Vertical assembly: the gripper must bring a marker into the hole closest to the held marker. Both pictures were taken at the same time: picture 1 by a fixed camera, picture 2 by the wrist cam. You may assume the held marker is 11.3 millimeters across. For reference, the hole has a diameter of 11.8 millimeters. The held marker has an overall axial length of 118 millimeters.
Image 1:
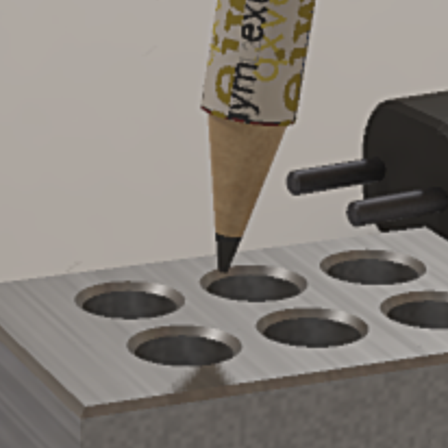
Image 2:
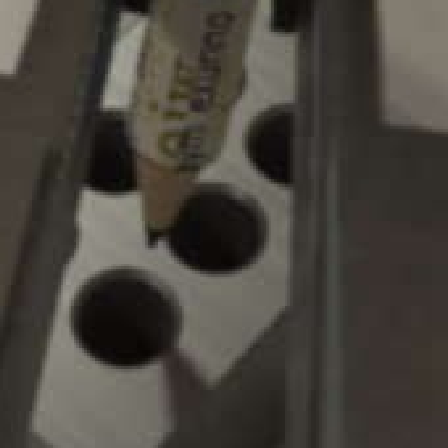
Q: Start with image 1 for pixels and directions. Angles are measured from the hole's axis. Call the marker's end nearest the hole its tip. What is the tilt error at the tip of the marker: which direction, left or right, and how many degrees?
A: Left, 8°

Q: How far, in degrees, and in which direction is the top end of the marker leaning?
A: 8° to the right

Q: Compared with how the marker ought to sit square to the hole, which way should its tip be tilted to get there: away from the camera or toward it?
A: Away from the camera

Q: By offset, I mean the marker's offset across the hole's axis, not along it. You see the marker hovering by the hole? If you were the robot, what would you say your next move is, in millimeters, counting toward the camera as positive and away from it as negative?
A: +3.3 mm

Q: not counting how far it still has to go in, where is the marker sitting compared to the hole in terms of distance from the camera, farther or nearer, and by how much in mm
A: farther, 3.3 mm

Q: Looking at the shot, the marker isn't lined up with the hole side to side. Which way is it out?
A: Right

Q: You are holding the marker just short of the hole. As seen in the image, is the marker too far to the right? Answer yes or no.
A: Yes

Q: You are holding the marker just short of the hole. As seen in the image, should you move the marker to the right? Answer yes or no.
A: No
